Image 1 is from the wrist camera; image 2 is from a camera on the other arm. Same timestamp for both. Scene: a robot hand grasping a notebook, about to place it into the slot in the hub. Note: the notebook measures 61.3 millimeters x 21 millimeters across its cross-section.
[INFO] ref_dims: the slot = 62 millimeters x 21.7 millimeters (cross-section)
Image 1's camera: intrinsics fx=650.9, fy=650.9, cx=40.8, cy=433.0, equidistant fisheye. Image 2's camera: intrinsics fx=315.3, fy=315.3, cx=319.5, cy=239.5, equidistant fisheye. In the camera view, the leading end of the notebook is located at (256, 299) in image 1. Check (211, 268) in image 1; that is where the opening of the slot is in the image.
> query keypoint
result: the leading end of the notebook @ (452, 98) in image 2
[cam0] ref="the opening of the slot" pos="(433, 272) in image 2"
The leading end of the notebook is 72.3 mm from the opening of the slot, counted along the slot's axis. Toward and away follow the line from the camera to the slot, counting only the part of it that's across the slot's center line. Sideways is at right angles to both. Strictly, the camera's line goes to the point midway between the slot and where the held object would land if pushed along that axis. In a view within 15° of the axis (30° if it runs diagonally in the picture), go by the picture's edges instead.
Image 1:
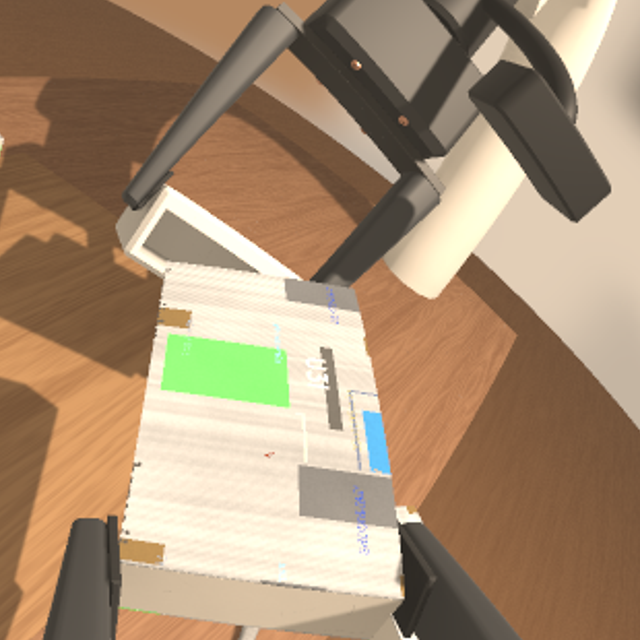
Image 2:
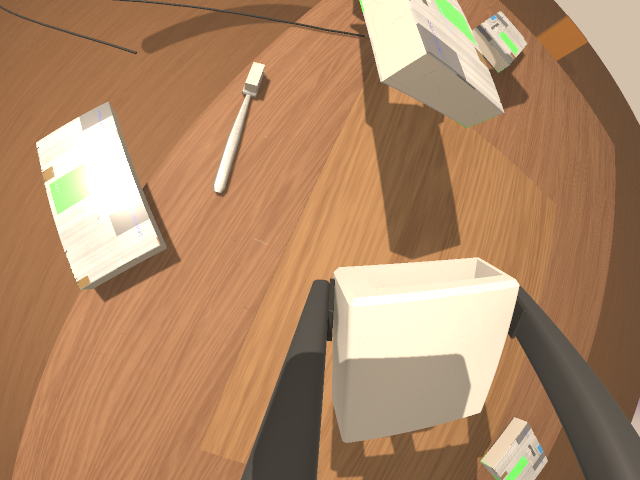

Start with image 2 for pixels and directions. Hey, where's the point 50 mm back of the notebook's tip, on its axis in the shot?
(421, 11)

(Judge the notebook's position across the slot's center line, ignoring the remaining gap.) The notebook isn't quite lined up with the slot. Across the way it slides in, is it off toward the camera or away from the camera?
toward

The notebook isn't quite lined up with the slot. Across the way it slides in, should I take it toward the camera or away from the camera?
away

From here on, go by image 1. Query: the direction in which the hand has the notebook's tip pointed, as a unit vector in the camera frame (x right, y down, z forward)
[0.23, -0.73, 0.65]

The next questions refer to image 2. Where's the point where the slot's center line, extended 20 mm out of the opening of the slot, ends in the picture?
(438, 226)

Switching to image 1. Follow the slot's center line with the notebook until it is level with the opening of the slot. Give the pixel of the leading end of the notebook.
(214, 257)

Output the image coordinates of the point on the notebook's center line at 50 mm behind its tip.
(259, 408)

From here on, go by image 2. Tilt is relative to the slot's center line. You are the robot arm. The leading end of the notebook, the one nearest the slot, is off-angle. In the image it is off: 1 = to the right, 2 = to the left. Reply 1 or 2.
1

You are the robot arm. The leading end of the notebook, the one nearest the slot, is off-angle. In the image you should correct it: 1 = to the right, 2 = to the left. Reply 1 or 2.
2

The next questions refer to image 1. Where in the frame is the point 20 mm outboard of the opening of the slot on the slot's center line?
(221, 278)

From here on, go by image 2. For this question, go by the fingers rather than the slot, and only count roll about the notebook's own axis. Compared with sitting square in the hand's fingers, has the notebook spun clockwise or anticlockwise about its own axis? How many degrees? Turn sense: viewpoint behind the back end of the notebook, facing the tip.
anticlockwise, 2°

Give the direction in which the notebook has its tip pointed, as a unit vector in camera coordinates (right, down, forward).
[0.10, 0.99, -0.13]

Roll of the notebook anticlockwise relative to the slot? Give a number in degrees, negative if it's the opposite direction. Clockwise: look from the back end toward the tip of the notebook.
+30

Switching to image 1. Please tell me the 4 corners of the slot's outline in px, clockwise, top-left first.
(166, 208), (281, 287), (253, 326), (138, 250)

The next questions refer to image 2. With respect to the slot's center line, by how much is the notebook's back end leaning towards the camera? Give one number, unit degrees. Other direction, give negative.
-20

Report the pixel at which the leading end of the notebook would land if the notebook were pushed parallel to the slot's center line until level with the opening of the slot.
(442, 275)

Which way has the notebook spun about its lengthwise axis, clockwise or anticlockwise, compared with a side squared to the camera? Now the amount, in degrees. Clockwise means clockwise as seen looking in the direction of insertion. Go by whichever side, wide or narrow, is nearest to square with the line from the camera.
clockwise, 23°

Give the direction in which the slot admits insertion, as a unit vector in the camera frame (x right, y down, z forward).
[0.01, 0.96, 0.27]

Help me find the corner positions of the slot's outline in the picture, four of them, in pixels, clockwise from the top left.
(358, 268), (477, 259), (503, 274), (373, 288)

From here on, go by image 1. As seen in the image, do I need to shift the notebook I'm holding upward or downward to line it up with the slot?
downward

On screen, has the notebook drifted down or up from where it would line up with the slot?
Up
